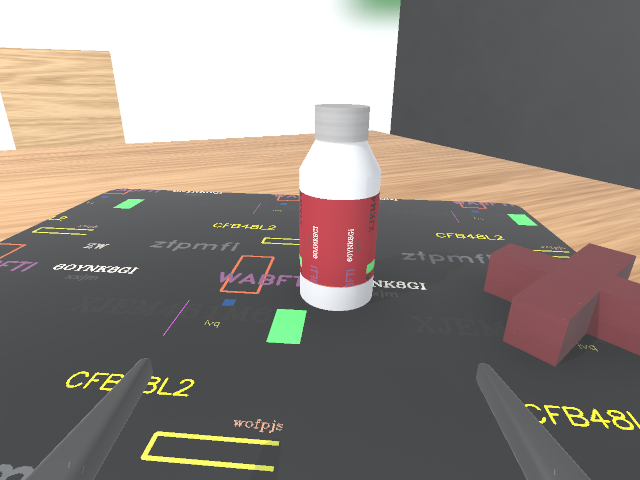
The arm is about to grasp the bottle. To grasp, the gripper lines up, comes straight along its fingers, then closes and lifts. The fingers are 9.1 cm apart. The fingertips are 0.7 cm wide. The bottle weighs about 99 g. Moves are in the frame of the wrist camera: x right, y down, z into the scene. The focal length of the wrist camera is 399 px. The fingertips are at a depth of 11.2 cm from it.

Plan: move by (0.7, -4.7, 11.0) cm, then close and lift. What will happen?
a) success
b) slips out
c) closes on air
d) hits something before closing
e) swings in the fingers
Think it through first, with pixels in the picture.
Open fingertips: (247, 217) and (411, 220)
Their height above the table: 4.9 cm
Way in: clear.
The fingers overlap it by 1.7 cm from their tips.
Width at the pads: 4.1 cm
Once gripped, the pads press on it about 15° from head-on.
Weight: about 99 g
Center of mass: (338, 218)
The pads can hold that.
Answer: a
